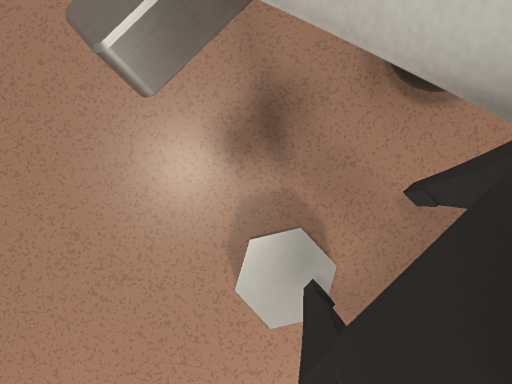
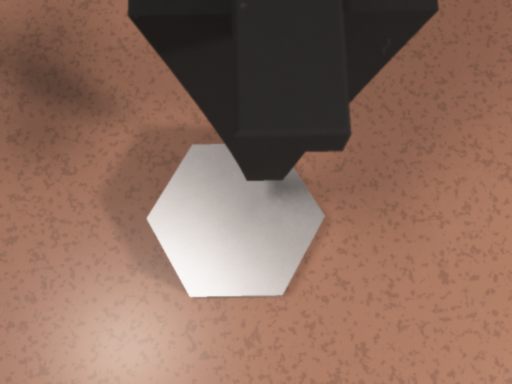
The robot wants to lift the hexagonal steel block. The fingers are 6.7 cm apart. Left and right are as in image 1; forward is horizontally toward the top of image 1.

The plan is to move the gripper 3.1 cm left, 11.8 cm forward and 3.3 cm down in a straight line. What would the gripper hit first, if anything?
Nothing
